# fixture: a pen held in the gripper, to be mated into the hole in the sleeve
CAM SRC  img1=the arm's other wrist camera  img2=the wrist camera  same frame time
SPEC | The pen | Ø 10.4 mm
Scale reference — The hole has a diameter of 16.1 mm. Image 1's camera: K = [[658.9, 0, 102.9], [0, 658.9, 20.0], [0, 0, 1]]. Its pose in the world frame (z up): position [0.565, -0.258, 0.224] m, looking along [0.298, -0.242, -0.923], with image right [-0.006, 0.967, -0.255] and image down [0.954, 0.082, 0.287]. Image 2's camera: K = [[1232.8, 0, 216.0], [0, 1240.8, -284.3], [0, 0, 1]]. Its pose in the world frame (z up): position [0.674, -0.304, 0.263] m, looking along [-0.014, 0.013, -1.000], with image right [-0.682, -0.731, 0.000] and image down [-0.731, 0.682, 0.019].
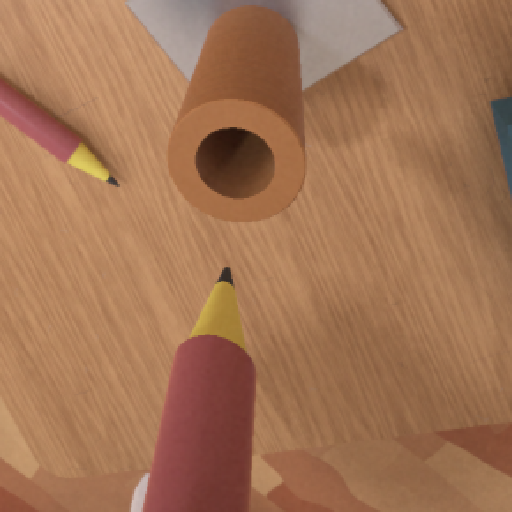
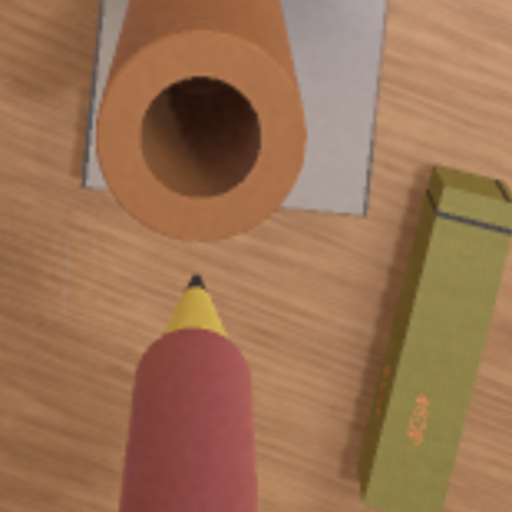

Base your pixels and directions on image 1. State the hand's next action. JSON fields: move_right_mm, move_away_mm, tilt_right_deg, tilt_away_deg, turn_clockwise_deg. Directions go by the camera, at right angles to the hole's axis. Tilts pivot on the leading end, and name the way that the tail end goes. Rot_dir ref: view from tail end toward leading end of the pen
{"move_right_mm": -1.2, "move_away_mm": 1.4, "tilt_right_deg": 0, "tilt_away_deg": 0, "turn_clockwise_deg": 0}
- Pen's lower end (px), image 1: x=227, y=269
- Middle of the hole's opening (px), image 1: x=234, y=163
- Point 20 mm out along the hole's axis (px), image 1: x=226, y=218
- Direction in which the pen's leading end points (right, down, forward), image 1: [0.26, -0.29, 0.92]
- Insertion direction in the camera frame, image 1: [0.26, -0.29, 0.92]
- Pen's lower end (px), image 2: x=196, y=279
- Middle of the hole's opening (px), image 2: x=200, y=137
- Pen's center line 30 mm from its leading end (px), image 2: x=190, y=460
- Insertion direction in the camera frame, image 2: [0.00, -0.02, 1.00]
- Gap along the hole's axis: 3.54 cm
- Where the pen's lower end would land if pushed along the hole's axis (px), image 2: x=200, y=151
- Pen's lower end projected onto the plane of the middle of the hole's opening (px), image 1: x=241, y=158
